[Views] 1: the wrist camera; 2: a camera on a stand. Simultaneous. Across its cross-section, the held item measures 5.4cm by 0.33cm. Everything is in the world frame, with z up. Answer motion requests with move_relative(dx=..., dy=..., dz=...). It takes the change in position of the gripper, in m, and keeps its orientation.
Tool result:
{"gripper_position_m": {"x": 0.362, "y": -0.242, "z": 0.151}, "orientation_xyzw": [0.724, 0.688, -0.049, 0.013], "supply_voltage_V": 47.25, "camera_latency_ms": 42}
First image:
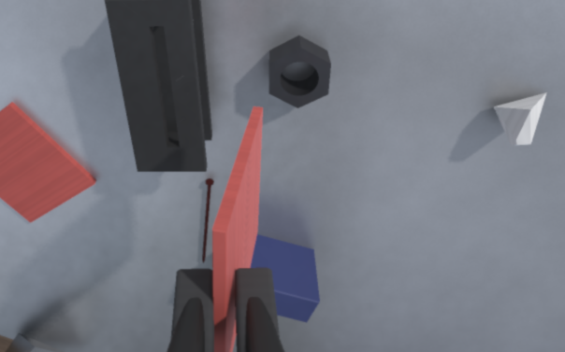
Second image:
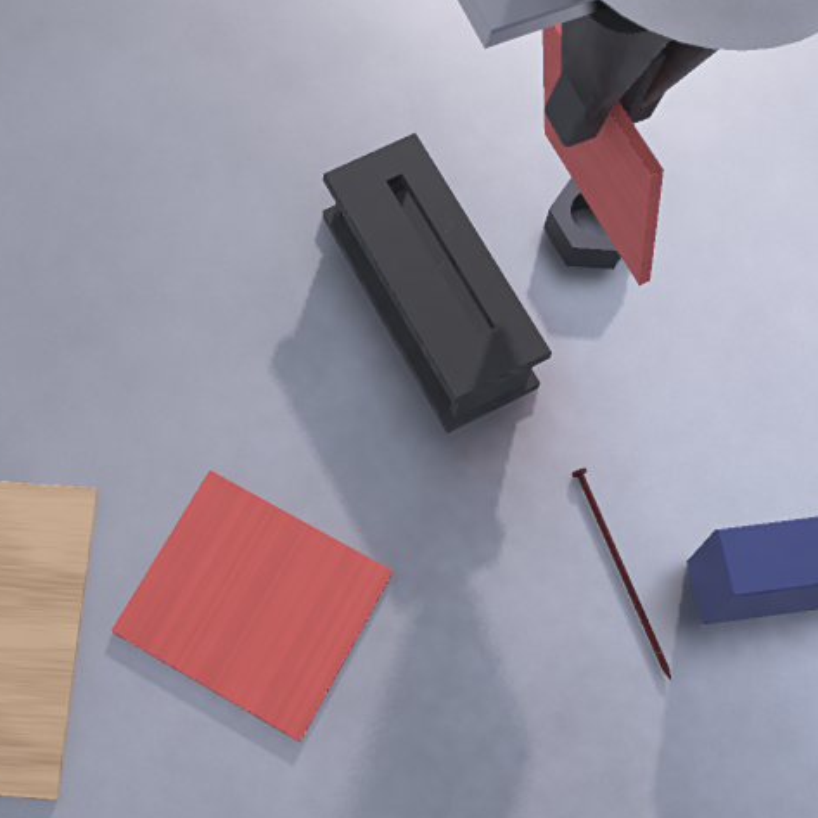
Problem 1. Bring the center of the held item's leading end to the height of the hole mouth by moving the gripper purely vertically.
move_relative(dx=0.000, dy=0.000, dz=-0.029)

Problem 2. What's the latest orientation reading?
[0.724, 0.688, -0.049, 0.013]
